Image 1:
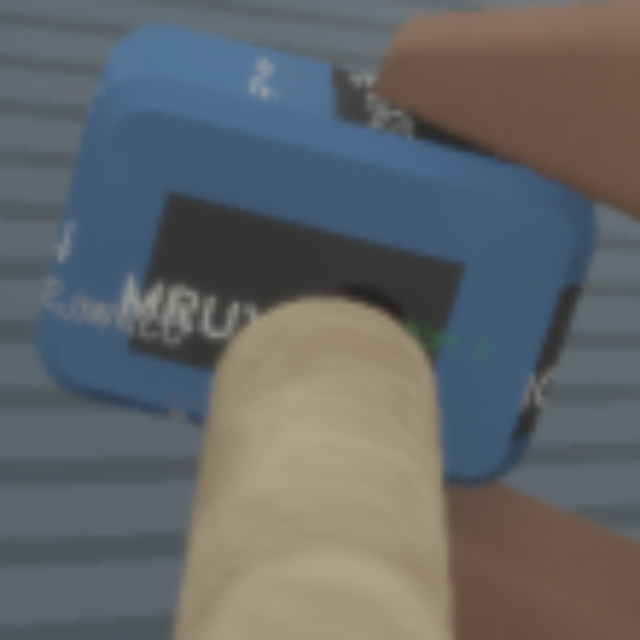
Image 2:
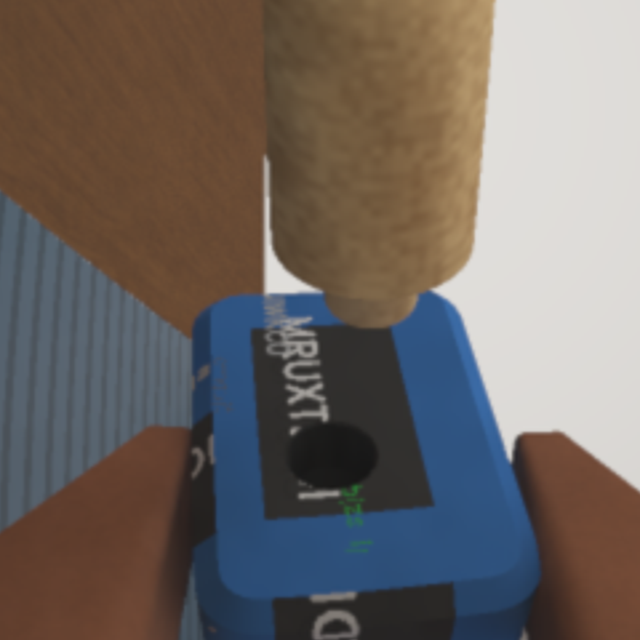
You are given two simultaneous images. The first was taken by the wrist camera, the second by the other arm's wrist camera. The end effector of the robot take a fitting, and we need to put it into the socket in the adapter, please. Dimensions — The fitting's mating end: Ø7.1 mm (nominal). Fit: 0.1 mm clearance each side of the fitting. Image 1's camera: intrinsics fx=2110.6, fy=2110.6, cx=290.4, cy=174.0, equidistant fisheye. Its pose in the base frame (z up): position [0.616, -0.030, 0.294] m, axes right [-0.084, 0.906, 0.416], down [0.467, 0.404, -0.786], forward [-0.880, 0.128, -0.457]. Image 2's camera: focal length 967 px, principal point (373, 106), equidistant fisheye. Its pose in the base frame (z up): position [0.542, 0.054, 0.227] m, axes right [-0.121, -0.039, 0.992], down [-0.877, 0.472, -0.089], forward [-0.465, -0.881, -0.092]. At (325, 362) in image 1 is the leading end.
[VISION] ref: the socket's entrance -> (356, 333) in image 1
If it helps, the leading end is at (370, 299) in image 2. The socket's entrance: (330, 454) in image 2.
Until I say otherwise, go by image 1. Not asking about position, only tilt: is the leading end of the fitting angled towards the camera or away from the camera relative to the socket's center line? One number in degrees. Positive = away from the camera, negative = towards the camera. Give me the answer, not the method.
-1
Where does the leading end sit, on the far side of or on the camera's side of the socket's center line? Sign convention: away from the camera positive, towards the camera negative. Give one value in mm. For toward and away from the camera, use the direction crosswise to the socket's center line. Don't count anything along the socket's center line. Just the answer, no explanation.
-4.0
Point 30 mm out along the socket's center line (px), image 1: (363, 525)
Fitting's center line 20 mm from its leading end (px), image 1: (319, 504)
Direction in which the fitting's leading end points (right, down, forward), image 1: [0.03, -0.34, 0.94]
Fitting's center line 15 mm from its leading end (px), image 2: (375, 129)
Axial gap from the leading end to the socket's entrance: 14.0 mm
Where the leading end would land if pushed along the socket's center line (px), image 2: (363, 423)
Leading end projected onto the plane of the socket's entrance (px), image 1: (325, 285)
